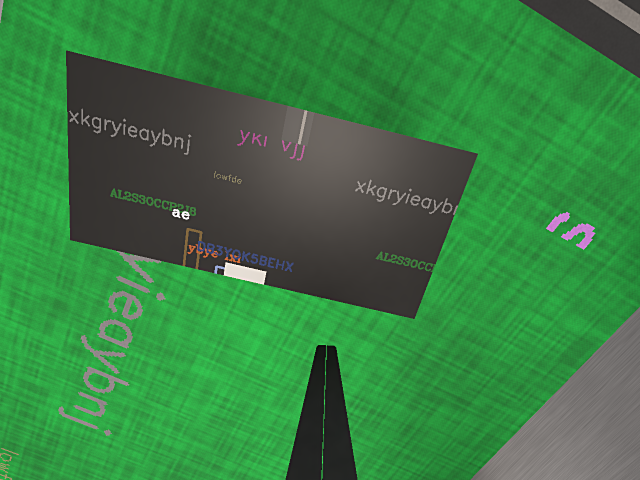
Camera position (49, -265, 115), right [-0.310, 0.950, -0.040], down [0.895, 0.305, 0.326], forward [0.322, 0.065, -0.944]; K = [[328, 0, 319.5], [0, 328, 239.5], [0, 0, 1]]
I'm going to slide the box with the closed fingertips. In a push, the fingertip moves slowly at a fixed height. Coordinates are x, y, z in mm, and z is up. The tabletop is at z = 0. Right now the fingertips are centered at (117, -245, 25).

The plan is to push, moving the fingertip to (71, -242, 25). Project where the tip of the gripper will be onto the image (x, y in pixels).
(385, 228)

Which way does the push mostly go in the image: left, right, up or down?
up

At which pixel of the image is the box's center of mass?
(278, 181)

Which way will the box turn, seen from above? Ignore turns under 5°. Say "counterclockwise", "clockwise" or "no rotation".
counterclockwise
